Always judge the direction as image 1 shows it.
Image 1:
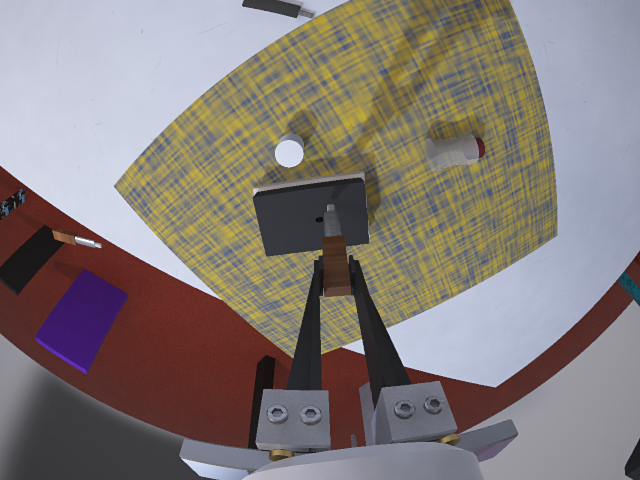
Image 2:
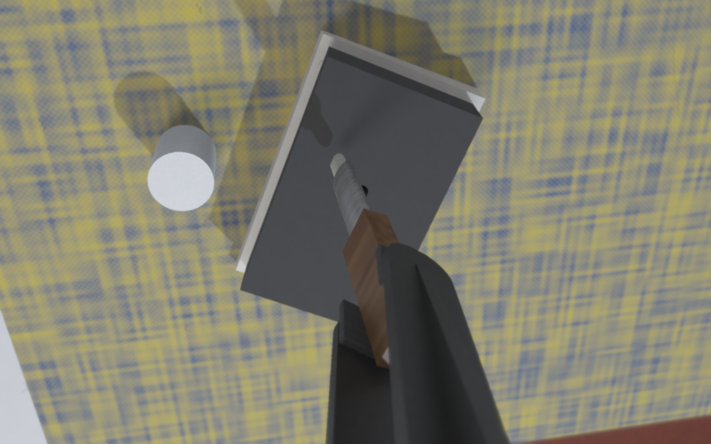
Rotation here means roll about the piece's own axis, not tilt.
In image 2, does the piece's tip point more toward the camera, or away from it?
Away
